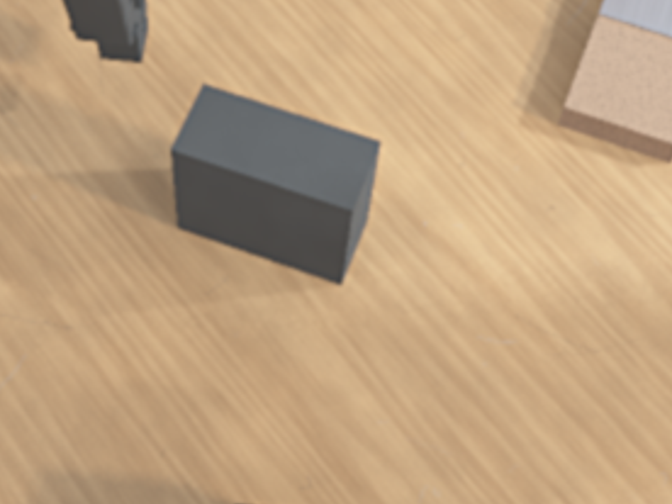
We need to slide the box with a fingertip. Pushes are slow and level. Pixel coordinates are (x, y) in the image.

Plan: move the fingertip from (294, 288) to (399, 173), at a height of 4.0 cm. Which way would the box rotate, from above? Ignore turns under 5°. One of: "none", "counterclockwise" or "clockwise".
counterclockwise
